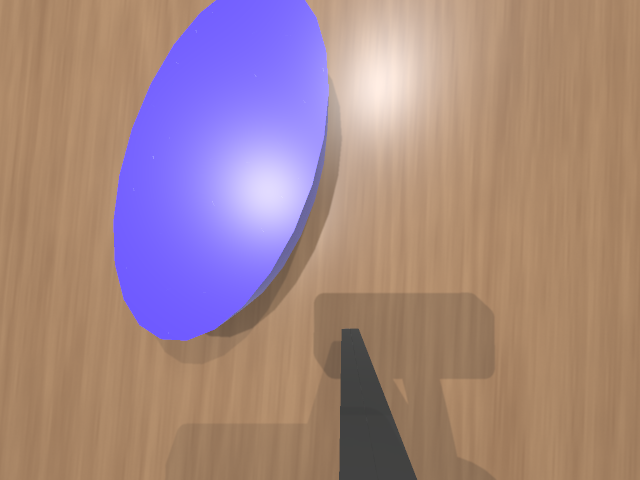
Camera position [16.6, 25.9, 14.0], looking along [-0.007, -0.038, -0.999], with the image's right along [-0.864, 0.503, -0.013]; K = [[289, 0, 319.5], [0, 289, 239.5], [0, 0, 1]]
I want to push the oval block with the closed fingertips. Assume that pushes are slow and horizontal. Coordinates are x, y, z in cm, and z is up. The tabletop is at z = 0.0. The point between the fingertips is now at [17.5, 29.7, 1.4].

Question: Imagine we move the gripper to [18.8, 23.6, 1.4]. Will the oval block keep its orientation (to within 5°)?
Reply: No.

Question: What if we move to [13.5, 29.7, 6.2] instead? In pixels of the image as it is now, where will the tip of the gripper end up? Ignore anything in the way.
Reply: [495, 316]

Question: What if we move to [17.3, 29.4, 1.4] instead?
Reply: [349, 329]
